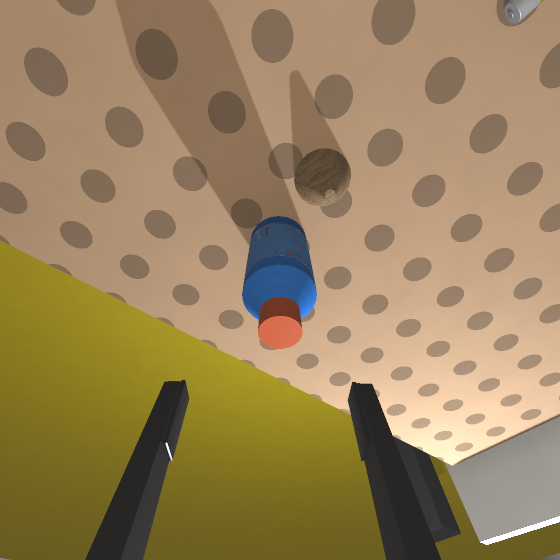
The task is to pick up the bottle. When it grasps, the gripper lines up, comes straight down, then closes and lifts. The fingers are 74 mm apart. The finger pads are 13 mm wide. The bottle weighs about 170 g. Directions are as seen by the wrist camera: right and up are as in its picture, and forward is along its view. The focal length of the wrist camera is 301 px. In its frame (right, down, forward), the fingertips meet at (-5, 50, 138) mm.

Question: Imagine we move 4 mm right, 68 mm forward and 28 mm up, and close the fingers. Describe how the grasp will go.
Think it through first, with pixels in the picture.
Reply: Open fingertips: (224, 312) and (332, 314)
Their height above the table: 107 mm
Way in: clear.
The fingers overlap it by 20 mm from their tips.
Width at the pads: 27 mm
Once gripped, the pads press on it head-on.
Weight: about 170 g
Center of mass: (279, 271), 0 mm horizontally from the middle of where it's gripped
The pads can hold that.
Answer: It's held firmly, and lifts cleanly.
